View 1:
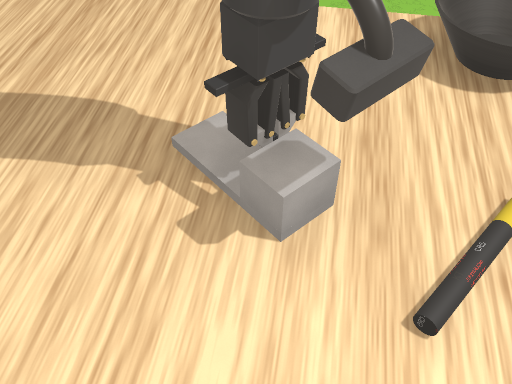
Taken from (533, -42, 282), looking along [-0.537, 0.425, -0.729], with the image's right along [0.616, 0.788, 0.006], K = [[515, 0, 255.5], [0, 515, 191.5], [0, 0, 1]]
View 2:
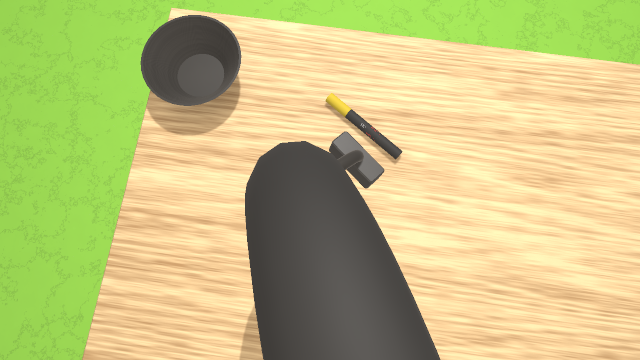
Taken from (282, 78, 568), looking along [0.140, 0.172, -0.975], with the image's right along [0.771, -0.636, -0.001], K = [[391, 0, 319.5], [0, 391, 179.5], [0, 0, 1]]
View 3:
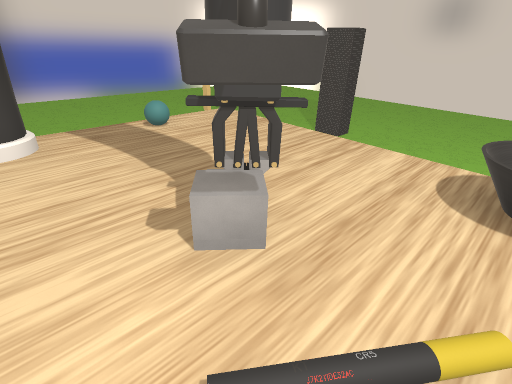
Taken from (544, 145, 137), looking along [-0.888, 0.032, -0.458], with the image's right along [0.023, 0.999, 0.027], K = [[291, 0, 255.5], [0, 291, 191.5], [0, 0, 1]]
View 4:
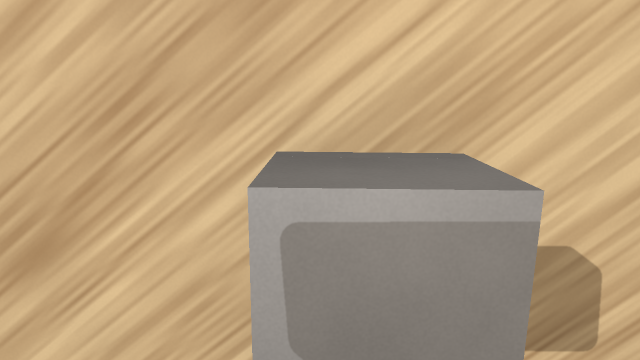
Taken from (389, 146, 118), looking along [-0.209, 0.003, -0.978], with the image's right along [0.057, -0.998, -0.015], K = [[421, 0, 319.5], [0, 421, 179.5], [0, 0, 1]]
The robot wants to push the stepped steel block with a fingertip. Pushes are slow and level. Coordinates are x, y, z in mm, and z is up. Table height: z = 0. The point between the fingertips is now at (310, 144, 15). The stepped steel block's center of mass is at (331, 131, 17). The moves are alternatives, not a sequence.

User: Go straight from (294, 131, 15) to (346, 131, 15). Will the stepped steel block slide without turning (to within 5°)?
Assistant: Yes.

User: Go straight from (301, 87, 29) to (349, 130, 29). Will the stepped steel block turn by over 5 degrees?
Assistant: Yes

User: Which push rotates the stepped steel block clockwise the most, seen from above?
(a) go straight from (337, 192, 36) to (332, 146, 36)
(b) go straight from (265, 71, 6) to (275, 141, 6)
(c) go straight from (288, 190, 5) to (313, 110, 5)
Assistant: (b)

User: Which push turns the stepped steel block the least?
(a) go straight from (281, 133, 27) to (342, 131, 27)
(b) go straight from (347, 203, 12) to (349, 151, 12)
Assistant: (a)

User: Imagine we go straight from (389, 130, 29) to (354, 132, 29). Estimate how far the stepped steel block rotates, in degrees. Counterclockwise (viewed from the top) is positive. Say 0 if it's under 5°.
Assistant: 0

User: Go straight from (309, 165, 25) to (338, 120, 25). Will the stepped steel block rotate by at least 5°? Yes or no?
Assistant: No

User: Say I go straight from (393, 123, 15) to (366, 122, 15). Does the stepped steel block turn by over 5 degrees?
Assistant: No.

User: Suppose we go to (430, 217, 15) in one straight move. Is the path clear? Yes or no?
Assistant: No

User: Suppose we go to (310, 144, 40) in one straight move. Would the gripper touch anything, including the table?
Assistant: No.

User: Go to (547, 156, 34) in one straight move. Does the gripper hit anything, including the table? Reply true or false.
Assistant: true
